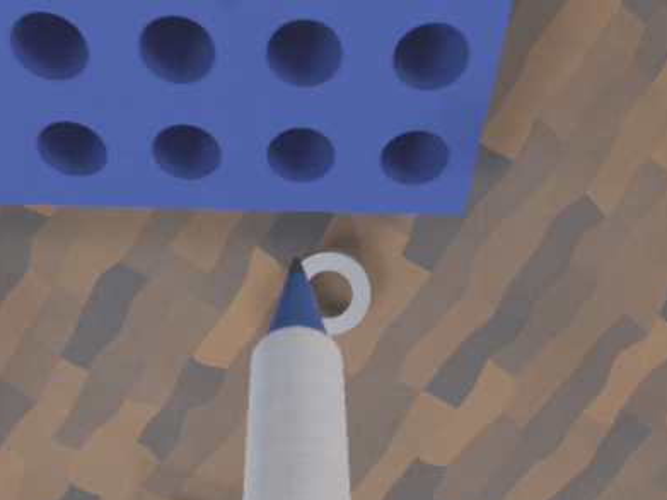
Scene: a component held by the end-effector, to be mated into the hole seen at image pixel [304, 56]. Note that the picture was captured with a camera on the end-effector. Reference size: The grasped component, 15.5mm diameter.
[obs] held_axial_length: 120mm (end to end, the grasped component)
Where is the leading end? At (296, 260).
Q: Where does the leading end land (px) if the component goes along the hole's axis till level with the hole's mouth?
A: (298, 116)
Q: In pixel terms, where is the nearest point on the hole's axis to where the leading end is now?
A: (303, 201)
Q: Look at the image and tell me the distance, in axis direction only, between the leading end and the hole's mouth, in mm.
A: 44.4 mm
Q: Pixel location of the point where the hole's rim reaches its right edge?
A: (342, 56)
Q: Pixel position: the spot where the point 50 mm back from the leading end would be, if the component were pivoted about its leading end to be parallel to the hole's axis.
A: (293, 481)
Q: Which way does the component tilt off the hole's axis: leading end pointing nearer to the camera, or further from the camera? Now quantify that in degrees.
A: further, 13 deg
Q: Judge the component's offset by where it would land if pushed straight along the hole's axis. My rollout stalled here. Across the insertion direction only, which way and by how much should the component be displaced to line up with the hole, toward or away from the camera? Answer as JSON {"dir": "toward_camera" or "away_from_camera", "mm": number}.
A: {"dir": "toward_camera", "mm": 15.1}
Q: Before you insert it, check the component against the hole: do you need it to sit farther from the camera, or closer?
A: Closer
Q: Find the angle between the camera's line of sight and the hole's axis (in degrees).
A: 34 deg
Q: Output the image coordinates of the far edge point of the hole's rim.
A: (303, 88)
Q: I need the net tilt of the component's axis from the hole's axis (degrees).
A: 13 deg
